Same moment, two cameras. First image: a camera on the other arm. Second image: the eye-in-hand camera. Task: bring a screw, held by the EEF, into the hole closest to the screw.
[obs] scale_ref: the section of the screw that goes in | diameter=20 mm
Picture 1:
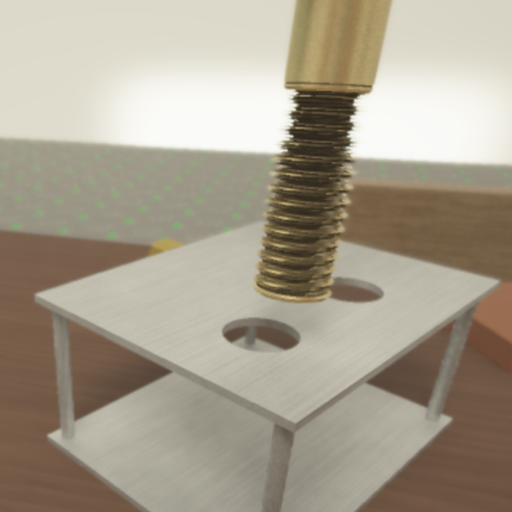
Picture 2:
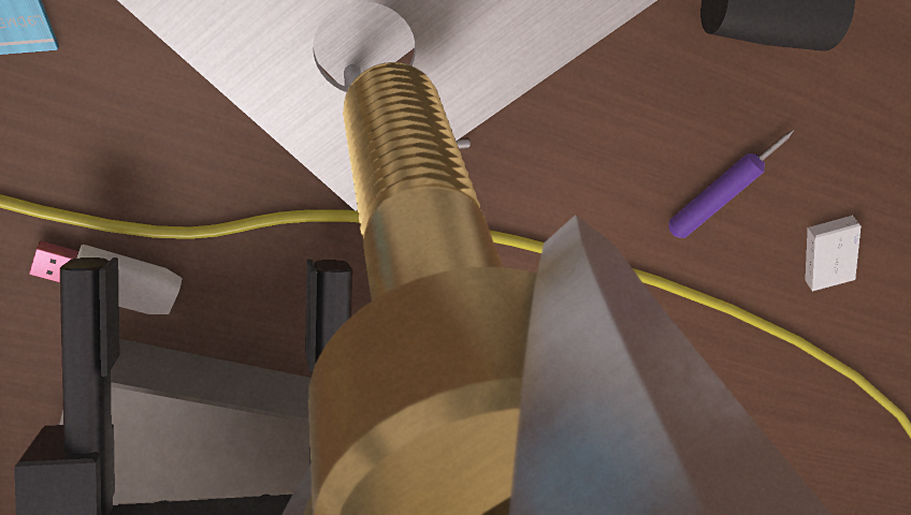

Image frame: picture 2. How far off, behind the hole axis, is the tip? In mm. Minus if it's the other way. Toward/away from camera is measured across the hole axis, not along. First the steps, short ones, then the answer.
Picture 2: tip at [391, 106], hole at [364, 50]
Picture 1: tip at [290, 292], hole at [260, 334]
Let g be the gap along the axis, d the offset away from picture 2's camera, and s the offset to the right in picture 2
s ≈ 4.4 mm
In picture 2 it looks 11.1 mm out along the axis: 0.45 g + 0.89 d - 0.02 s = 11.1
In picture 1 it looks 11.4 mm out along the axis: 0.9 g - 0.41 d + 0.16 s = 11.4
Solving: g = 14.3 mm, d = 5.3 mm
So: 5.3
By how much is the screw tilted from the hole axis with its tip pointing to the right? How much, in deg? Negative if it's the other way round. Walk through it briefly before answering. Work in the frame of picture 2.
Tip at [391, 106]
50 mm back along its center line: [428, 250]
If it were straight, that would be at [410, 272]
The difference has a component of 20.0 px to the right
At about 6.52 px/mm, that's 20.0 / 6.52 = 3.1 mm
Its tail end leans asin(3.1 / 50) = 4° that way, so its tip points to the left
So: -4
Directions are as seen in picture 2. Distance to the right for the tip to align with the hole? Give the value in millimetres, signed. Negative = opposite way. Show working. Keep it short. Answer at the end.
Tip at [391, 106], hole at [364, 50]
Gap along the axis ≈ 14.3 mm
Pushed straight in, it lands at [387, 71]
Its miss has a component of 20.7 px to the right
Scale that way ≈ 4.73 px/mm
Offset = 20.7 / 4.73 = 4.4 mm
So: -4.4
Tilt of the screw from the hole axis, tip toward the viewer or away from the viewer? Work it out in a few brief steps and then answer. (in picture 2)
If it were straight, the screw would be seen about 31° from end-on
It's seen about 26° from end-on
Its tail end leans 31 - 26 = 5° toward the viewer, so its tip points away from the viewer
So: Away
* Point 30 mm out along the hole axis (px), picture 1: [274, 226]
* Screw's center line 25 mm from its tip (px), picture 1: [308, 190]
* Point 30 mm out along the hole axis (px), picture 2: [370, 127]
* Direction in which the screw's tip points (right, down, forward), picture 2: [-0.18, -0.59, 0.79]
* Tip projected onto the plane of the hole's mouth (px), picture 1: [282, 341]
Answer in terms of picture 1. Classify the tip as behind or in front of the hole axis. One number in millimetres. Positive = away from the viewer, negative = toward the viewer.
-3.2
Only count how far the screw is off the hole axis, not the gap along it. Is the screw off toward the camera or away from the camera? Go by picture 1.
toward the camera
